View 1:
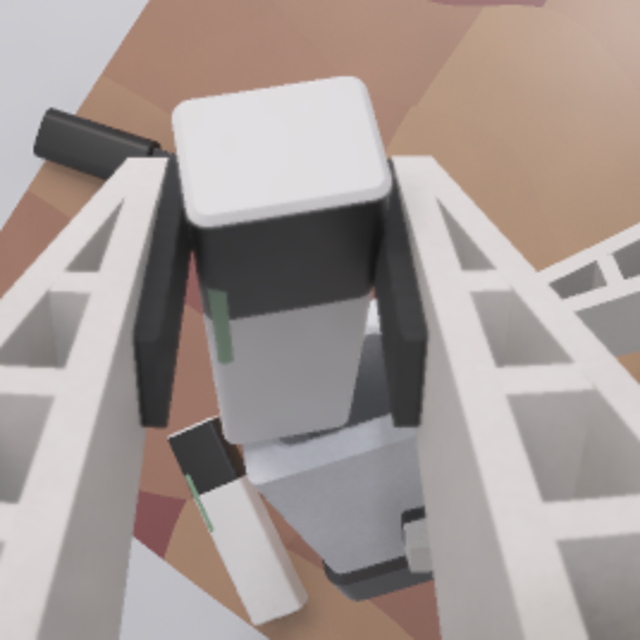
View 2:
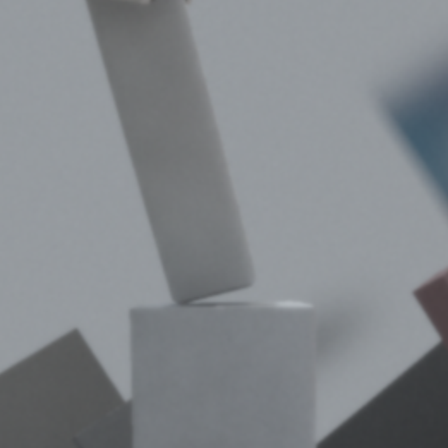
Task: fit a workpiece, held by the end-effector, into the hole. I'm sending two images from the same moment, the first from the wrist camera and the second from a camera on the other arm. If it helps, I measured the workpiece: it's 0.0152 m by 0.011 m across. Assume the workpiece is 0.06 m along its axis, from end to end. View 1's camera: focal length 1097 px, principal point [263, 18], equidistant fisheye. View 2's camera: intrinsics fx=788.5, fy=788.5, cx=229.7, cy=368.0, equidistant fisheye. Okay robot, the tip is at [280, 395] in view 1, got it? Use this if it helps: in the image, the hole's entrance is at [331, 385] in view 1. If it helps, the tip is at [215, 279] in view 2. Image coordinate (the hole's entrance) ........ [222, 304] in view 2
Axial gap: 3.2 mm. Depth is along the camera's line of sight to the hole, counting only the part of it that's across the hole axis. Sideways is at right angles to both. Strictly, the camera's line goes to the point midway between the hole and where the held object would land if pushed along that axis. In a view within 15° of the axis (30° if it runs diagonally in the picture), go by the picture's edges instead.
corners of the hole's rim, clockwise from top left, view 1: [262, 366], [383, 326], [404, 406], [277, 446]
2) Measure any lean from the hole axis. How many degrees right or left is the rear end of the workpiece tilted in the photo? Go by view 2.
14° left.
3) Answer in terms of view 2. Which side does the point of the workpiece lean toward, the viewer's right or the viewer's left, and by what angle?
The viewer's right, 14°
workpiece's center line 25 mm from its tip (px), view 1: [280, 319]
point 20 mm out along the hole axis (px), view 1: [277, 302]
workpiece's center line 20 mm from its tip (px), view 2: [174, 133]
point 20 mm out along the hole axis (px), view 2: [221, 146]
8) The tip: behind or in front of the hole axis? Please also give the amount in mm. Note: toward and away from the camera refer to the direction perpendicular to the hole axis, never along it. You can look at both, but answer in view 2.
5.8 mm behind
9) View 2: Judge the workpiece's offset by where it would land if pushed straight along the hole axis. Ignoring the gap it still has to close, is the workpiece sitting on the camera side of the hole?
No
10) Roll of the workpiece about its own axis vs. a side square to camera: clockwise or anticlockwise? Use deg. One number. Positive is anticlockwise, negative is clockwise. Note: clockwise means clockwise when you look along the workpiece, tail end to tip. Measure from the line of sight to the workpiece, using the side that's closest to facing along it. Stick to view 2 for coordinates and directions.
-3
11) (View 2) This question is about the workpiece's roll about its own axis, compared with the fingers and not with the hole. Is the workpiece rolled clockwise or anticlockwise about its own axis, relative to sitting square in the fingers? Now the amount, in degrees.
10° anticlockwise
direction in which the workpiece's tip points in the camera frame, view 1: [0.01, 0.61, 0.79]
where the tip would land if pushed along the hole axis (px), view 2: [215, 303]
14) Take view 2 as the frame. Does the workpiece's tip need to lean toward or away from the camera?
It needs to lean toward the camera.
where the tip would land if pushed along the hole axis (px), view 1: [288, 406]
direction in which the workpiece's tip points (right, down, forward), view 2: [0.25, 0.89, 0.39]
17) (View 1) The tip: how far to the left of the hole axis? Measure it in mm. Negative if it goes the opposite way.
5.8
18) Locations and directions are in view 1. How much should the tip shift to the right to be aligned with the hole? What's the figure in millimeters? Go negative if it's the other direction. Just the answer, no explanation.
5.8
